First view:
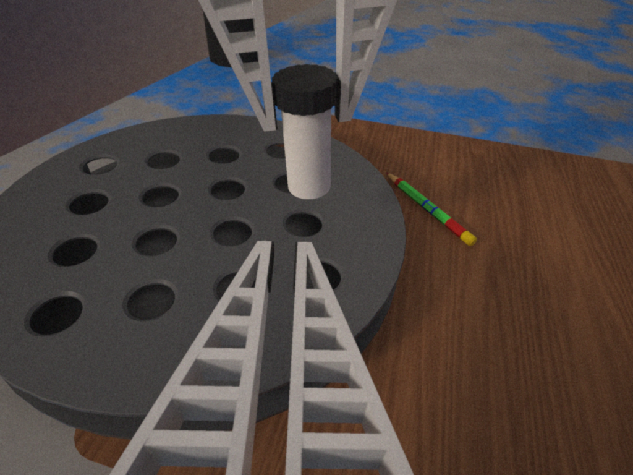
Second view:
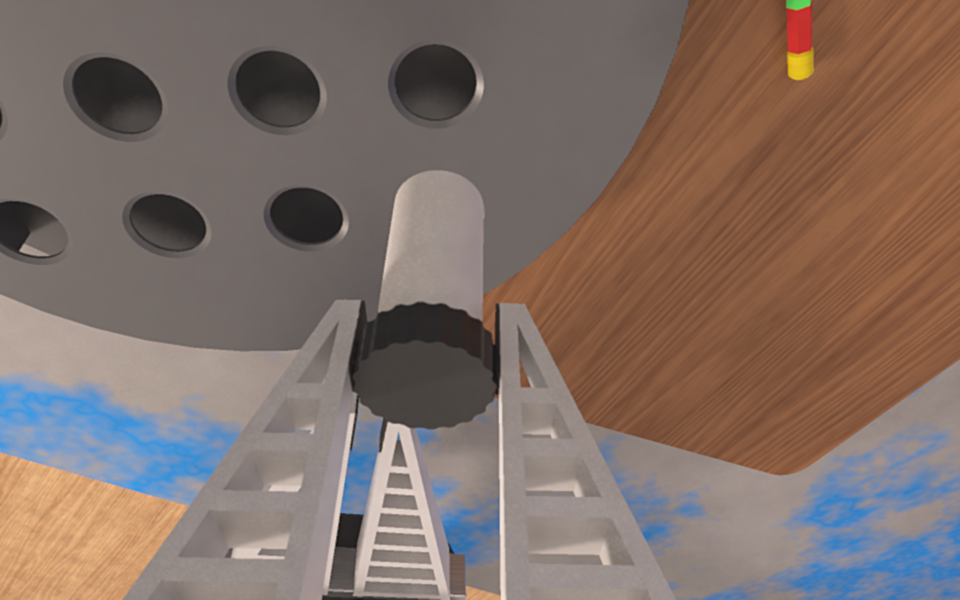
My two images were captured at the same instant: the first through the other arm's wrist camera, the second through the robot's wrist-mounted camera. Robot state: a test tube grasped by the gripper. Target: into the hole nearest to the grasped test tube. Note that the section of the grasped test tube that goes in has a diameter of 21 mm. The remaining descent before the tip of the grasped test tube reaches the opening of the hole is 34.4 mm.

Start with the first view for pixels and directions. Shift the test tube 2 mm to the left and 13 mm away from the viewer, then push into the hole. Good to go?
Not yet. Swing the test tube's rear end 4 degrees to the right and 2 degrees away from the viewer, pivoting on its tip. Then make that move, and push it straight in.
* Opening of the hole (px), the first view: (303, 222)
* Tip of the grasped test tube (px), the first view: (309, 187)
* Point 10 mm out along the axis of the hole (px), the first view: (304, 209)
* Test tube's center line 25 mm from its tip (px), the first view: (307, 143)
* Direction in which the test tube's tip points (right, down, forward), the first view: [0.03, 0.70, 0.72]
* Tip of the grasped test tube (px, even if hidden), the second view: (439, 204)
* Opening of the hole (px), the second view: (436, 86)
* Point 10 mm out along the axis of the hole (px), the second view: (436, 105)
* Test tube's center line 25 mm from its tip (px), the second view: (433, 276)
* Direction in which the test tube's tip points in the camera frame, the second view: [0.01, -0.71, 0.71]
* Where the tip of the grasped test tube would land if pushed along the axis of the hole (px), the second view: (436, 130)
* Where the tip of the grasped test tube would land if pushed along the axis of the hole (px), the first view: (307, 237)
